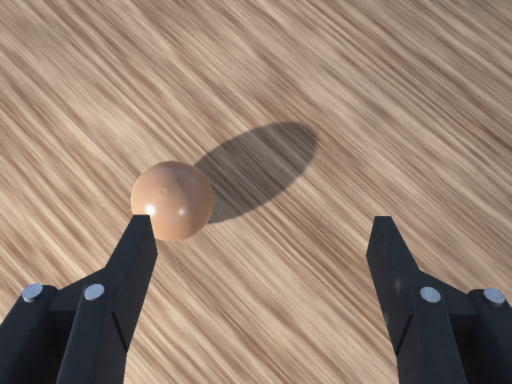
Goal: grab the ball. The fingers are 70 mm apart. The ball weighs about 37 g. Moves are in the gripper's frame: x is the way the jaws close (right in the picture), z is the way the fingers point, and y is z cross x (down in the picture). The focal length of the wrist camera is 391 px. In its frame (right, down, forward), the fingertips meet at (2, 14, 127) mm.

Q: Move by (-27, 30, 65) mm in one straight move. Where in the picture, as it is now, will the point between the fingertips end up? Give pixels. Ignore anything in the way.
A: (208, 191)

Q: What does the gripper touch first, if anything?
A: Nothing

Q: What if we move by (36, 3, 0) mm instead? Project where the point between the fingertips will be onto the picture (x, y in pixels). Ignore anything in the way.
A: (372, 244)

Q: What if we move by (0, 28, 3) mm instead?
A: (261, 284)

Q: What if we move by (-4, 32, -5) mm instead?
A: (251, 310)

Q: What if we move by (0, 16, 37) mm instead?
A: (261, 203)

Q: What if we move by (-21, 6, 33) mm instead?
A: (209, 189)

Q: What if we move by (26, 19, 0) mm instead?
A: (335, 276)

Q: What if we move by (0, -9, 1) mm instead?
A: (261, 213)

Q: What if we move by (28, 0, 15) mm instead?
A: (341, 207)
